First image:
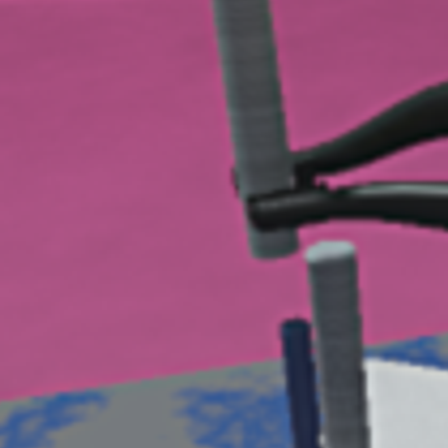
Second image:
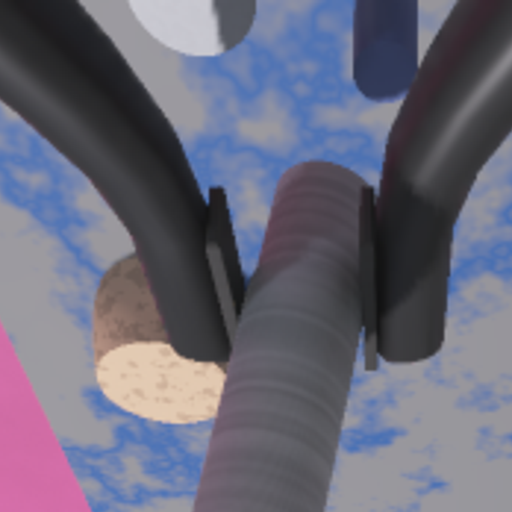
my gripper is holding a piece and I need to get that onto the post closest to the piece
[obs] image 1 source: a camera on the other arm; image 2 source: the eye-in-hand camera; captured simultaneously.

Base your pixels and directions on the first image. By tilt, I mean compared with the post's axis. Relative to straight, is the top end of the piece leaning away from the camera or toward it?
It leans 9 degrees away from the camera.

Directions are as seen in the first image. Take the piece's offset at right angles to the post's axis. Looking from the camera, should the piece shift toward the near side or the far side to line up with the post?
Near side

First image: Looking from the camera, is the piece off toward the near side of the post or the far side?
Far side

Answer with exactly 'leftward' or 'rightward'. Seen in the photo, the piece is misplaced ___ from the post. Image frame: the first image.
leftward
